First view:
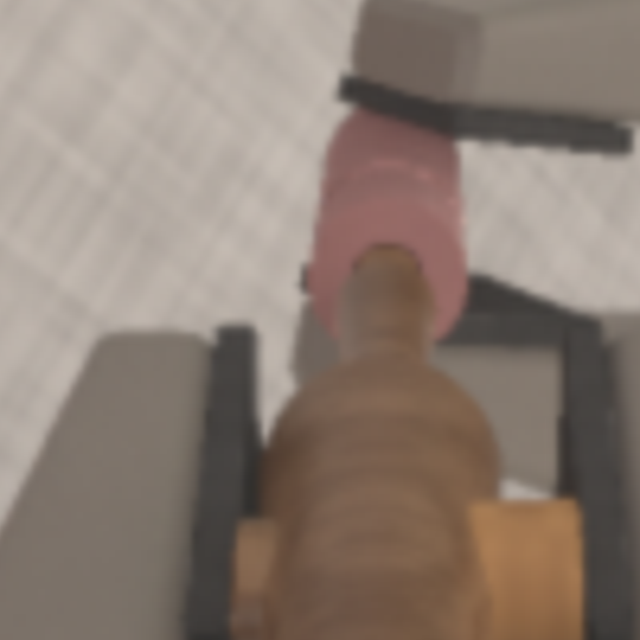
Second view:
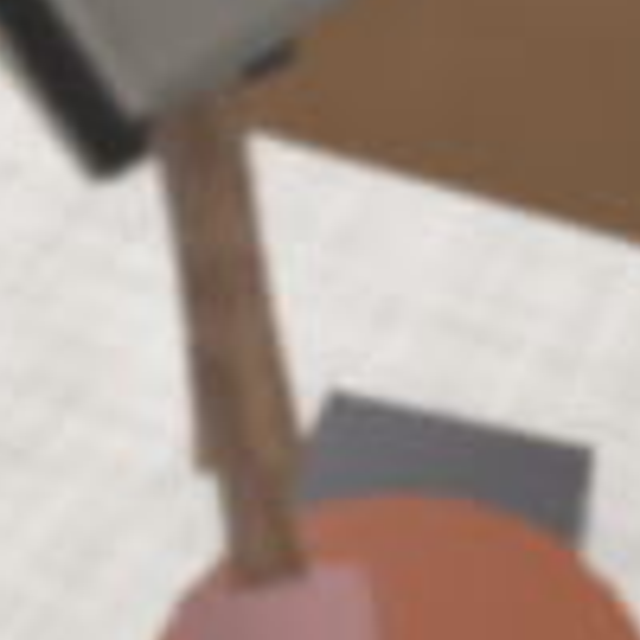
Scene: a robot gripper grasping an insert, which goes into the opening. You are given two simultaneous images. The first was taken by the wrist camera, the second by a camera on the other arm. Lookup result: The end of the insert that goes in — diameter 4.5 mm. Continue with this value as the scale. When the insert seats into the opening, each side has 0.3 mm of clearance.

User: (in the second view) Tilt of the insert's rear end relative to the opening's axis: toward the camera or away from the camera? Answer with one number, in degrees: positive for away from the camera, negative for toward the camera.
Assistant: 0
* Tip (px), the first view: (387, 276)
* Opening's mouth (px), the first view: (387, 278)
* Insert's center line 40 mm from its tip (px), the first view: (379, 548)
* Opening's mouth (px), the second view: (267, 583)
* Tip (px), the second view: (269, 579)
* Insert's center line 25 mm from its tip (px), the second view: (202, 147)
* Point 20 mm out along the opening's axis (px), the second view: (212, 234)
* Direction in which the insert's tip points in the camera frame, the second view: [0.16, 0.96, -0.21]
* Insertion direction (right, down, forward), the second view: [0.17, 0.96, -0.22]
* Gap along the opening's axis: 0.2 mm
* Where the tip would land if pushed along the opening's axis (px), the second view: (270, 582)
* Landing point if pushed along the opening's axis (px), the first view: (387, 275)

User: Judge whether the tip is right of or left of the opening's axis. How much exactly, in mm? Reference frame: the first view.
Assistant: 0.0 mm

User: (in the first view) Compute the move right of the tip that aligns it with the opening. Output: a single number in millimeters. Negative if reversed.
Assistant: 0.0
